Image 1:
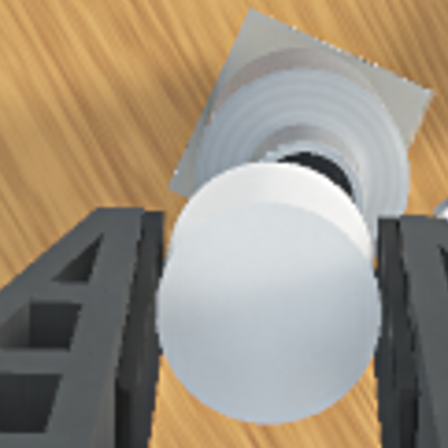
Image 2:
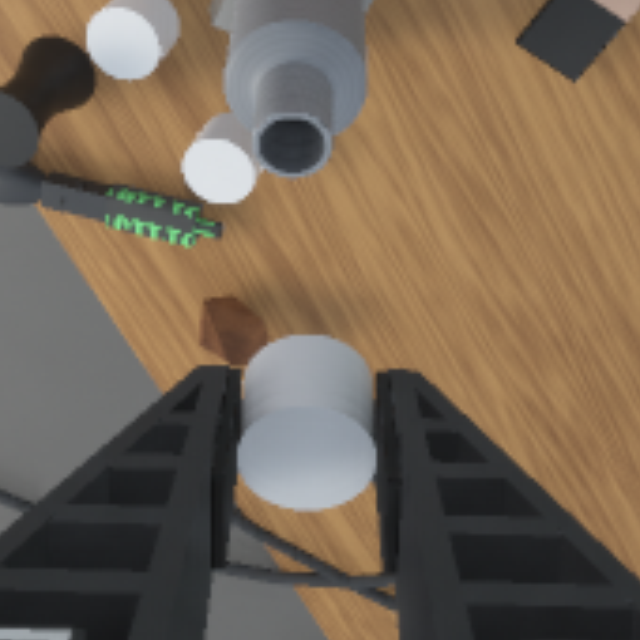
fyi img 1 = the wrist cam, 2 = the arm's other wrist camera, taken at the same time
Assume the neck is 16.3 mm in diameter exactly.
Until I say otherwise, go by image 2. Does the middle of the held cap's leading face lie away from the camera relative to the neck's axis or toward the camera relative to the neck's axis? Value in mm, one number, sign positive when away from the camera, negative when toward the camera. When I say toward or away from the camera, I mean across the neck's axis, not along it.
4

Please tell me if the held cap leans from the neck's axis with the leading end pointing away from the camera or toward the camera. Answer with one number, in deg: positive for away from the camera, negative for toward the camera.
5.3

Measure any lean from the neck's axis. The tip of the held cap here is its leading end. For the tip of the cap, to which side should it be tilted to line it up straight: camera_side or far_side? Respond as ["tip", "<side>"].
["tip", "camera_side"]
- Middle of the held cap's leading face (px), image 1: (270, 261)
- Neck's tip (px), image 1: (304, 202)
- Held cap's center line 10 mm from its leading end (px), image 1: (269, 292)
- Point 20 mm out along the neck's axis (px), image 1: (307, 228)
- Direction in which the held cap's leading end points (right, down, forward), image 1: [0.02, -0.06, 1.00]
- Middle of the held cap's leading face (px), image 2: (308, 384)
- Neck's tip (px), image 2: (292, 145)
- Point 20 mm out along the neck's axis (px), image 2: (288, 205)
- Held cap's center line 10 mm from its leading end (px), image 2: (307, 429)
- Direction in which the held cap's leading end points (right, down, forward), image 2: [0.02, -0.48, 0.88]
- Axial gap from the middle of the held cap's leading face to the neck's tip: 61 mm
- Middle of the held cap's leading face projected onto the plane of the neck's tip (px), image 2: (313, 161)
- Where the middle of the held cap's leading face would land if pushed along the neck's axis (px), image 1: (272, 173)

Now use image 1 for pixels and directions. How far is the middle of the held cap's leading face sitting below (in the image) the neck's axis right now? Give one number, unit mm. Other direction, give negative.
-4

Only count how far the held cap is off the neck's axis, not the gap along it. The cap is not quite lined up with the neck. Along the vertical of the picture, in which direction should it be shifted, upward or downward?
Downward
